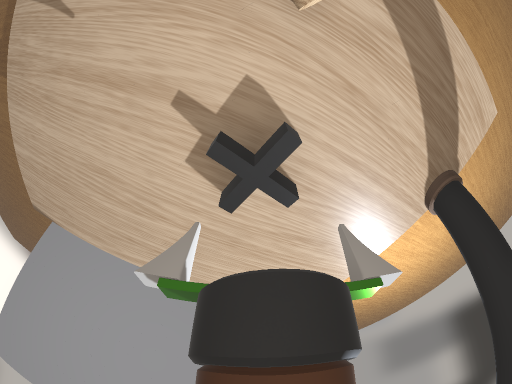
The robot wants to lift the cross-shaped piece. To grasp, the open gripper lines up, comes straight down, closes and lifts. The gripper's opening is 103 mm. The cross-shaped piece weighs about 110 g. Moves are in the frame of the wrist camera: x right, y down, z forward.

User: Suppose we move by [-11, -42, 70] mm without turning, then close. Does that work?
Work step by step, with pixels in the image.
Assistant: Open fingertips: [208, 175] and [303, 176]
Their height above the table: 32 mm
Way in: clear.
Between the pads: nothing. They close 3 mm short of it.
Answer: No.

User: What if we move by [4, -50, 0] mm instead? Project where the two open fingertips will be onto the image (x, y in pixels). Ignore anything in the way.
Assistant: [205, 155] and [343, 159]

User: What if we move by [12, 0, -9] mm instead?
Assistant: [213, 226] and [357, 227]

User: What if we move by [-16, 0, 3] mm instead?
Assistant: [181, 222] and [317, 226]

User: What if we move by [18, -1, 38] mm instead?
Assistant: [230, 216] and [339, 217]
